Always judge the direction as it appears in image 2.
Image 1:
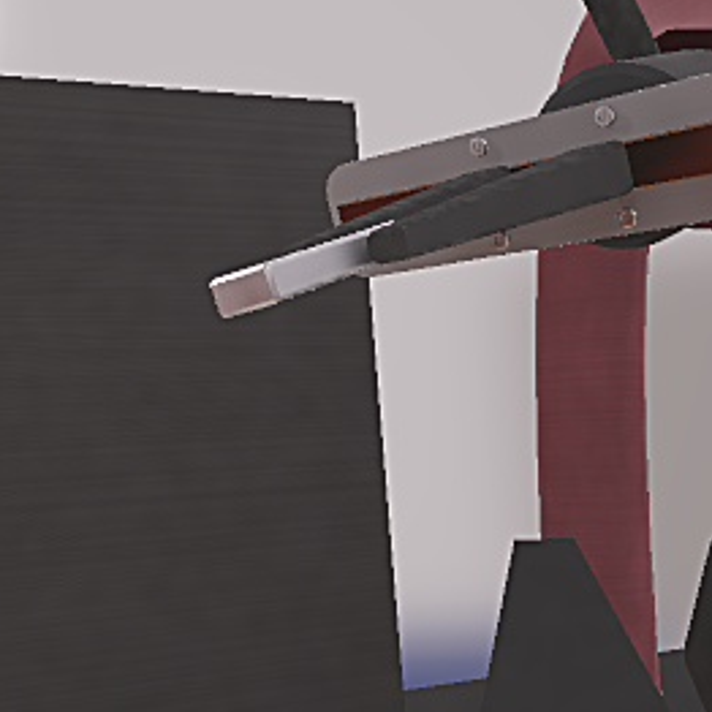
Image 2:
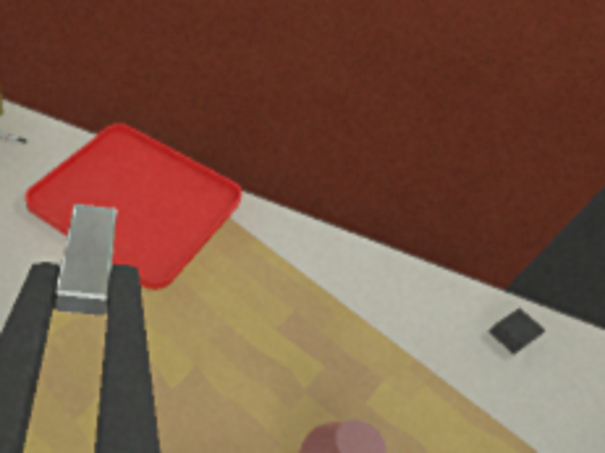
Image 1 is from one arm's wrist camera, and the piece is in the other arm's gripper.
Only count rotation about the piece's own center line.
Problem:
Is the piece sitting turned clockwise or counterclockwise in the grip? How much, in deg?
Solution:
clockwise, 6°
